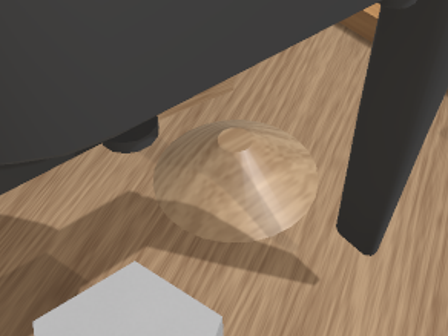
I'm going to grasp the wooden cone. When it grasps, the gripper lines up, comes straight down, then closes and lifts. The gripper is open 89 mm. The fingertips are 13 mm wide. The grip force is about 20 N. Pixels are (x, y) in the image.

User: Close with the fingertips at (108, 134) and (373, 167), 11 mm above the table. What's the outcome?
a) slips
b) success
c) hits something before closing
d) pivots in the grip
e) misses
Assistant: a
